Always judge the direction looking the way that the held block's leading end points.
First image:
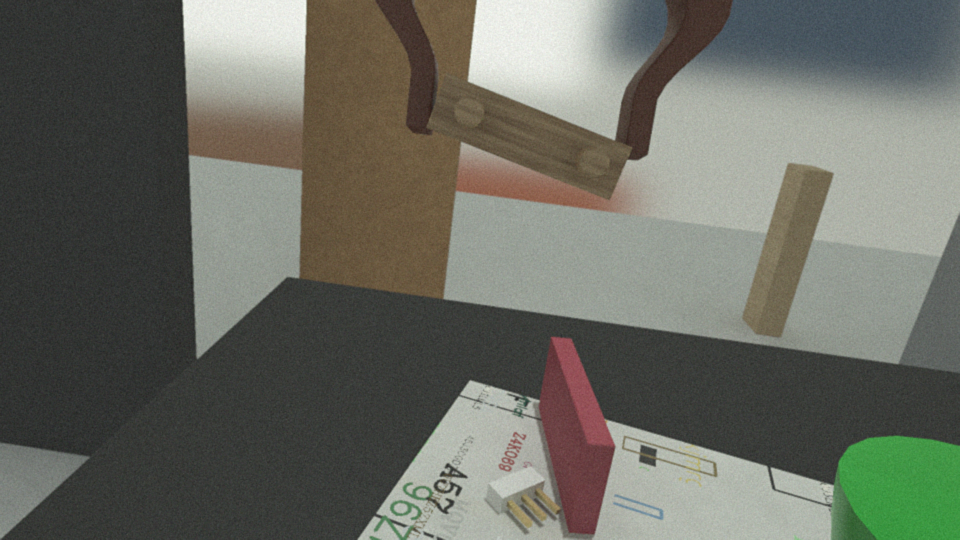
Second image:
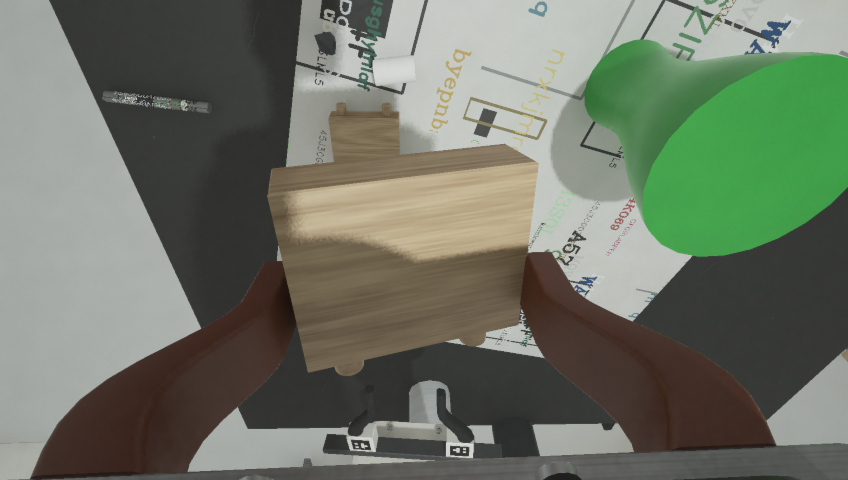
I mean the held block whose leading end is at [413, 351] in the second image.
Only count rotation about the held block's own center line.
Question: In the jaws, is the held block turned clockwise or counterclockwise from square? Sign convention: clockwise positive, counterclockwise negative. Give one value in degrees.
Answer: -14
